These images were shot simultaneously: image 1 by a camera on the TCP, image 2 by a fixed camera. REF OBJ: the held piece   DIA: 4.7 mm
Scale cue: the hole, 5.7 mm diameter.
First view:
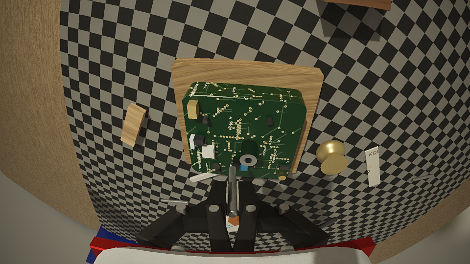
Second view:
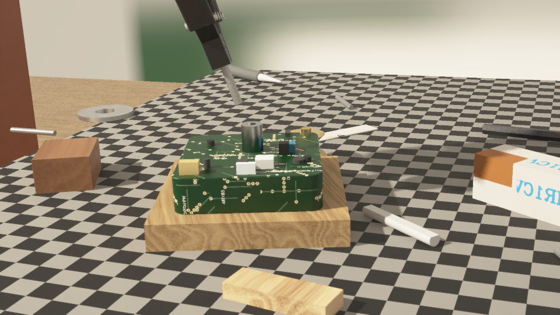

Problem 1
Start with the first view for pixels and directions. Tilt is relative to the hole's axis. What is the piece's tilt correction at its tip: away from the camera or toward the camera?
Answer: The tip needs 19° toward the camera.

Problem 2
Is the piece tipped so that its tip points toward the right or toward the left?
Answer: Its tip points toward the left.

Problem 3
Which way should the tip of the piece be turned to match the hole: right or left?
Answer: Right

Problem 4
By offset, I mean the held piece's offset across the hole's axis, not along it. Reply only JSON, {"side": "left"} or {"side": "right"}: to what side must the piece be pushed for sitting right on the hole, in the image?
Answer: {"side": "right"}

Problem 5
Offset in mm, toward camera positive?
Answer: 5.8 mm

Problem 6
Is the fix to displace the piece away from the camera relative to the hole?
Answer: Yes

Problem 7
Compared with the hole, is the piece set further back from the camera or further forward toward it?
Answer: Further forward
